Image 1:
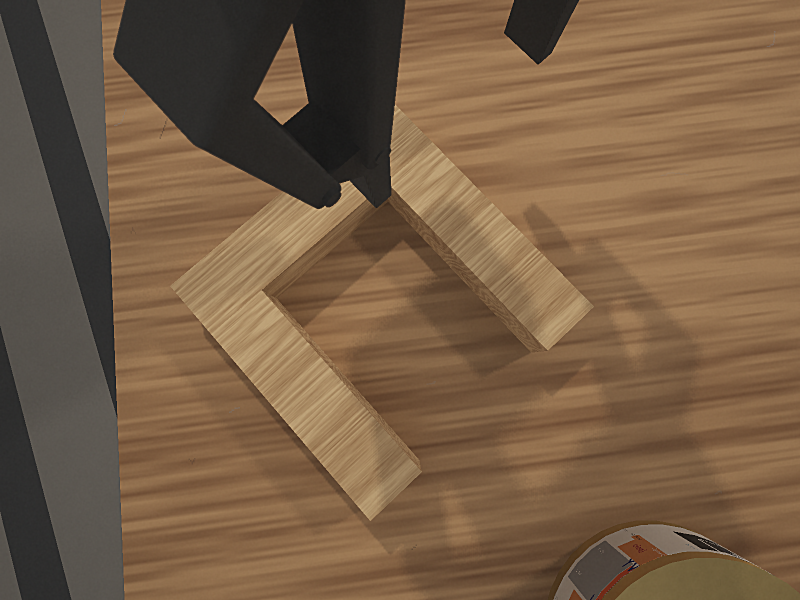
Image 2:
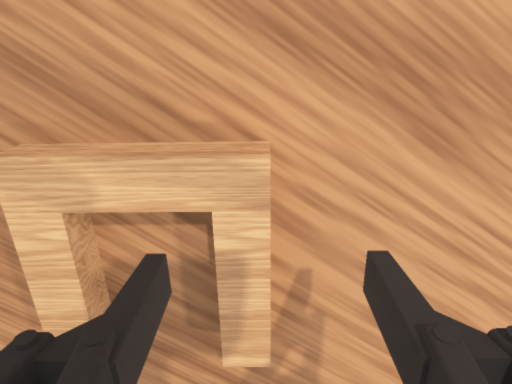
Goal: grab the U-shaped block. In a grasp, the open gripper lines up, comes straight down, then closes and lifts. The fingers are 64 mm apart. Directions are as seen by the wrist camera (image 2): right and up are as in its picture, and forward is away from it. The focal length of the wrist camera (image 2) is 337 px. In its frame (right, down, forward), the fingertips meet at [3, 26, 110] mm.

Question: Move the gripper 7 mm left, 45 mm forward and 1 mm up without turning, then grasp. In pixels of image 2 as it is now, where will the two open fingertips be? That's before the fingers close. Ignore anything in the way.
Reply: [178, 248] and [317, 246]

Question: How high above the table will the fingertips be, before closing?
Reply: 11 mm

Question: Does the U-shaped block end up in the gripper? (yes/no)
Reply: yes

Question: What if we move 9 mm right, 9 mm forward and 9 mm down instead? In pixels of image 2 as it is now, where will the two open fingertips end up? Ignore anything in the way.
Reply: [201, 294] and [383, 292]

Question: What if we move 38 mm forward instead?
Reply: [191, 253] and [336, 251]

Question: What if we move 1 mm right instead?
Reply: [171, 273] and [367, 271]

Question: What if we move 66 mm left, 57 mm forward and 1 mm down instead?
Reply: [65, 248] and [193, 246]

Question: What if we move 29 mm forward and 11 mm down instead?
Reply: [187, 283] and [342, 281]

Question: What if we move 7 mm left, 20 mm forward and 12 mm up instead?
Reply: [164, 230] and [330, 227]
